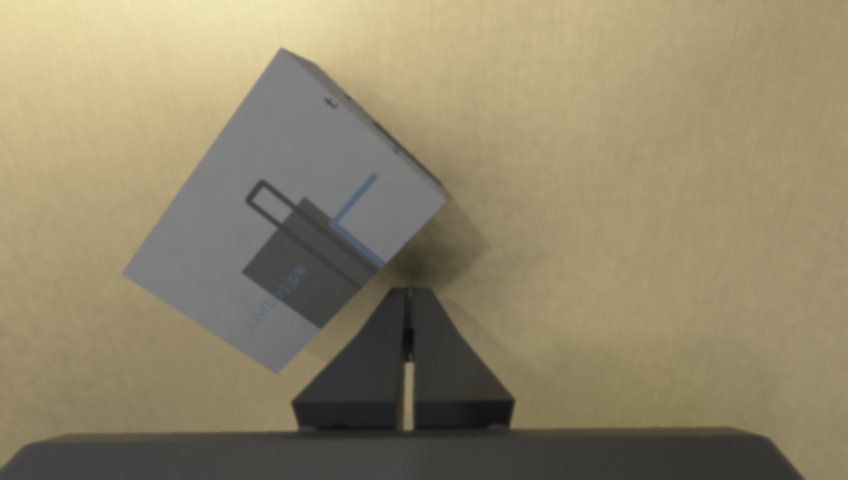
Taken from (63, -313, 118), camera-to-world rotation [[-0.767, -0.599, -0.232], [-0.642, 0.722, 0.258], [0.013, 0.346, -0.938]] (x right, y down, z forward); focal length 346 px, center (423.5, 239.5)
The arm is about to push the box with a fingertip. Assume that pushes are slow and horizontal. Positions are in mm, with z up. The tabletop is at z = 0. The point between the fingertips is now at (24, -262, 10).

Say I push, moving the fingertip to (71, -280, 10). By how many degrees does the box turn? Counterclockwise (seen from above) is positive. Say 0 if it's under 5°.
39

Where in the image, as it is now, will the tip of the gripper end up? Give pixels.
(332, 179)

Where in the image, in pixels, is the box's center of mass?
(295, 223)

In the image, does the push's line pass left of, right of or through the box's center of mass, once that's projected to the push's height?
Right of it

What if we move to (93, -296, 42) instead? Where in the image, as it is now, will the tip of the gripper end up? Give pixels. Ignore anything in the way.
(250, 79)

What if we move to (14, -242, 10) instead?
(398, 353)

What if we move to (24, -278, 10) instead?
(440, 272)

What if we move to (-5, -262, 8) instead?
(470, 343)
